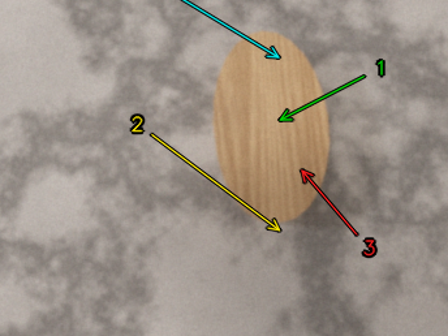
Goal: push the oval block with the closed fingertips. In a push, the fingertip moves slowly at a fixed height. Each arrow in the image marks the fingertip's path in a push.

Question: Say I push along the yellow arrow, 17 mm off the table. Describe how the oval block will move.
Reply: It slides, and turns counterclockwise by about 25° (seen from above).

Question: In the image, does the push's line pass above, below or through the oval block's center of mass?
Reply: Below it

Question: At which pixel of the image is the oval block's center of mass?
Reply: [267, 127]

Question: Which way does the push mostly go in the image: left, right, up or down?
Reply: right
